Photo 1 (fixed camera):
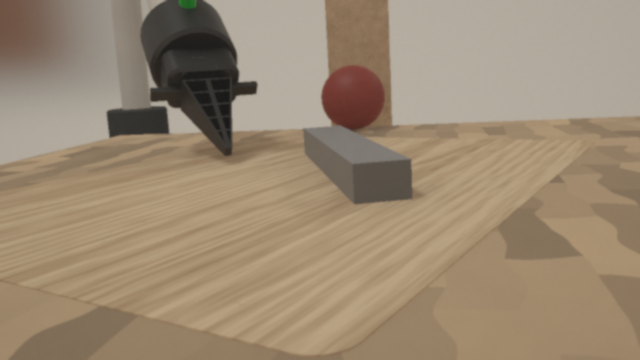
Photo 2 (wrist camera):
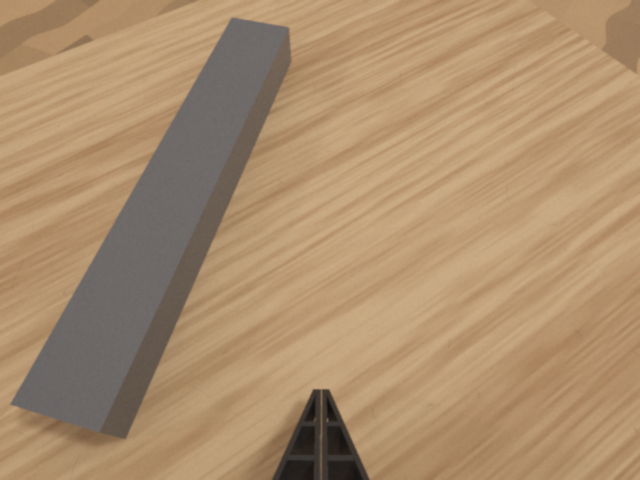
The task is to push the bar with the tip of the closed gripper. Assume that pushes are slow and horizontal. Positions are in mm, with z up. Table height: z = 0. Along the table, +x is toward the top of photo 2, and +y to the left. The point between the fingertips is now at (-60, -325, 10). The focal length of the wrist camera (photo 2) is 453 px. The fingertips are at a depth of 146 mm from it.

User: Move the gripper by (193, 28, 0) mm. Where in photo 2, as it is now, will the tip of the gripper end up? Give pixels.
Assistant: (267, 18)

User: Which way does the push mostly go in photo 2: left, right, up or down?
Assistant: up

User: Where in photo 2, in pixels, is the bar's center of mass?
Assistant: (189, 186)

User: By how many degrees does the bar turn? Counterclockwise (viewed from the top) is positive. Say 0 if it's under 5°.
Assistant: 9
